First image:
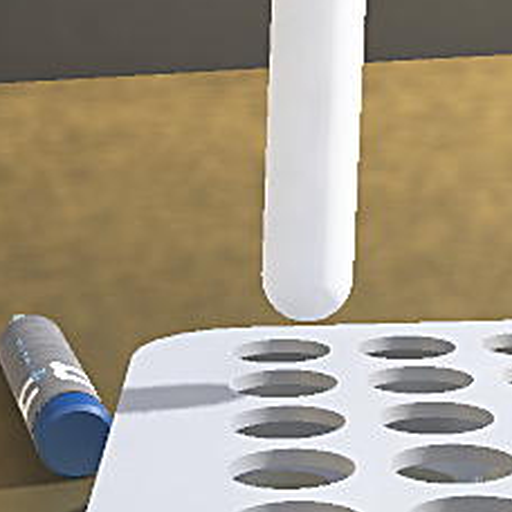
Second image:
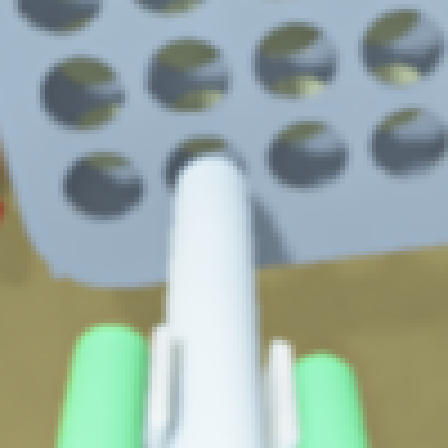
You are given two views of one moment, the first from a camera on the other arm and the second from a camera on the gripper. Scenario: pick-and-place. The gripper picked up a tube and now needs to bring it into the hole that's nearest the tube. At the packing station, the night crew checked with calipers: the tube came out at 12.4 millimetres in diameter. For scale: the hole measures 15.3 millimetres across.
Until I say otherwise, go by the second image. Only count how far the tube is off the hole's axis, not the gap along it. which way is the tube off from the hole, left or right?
right

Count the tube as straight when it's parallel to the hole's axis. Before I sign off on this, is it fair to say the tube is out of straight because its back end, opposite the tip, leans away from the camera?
No

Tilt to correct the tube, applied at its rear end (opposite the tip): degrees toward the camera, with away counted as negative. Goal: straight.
-3°

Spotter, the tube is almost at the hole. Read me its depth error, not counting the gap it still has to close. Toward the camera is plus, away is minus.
+3 mm
